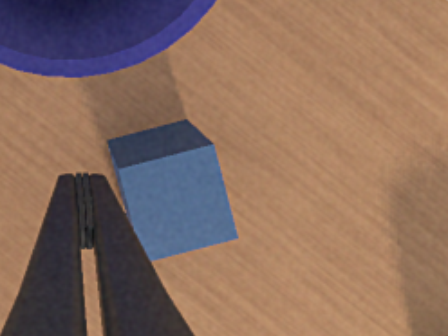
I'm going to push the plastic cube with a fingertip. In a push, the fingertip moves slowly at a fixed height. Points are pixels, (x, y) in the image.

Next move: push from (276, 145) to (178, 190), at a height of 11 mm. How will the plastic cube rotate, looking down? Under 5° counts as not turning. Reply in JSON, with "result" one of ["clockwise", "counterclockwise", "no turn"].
{"result": "clockwise"}
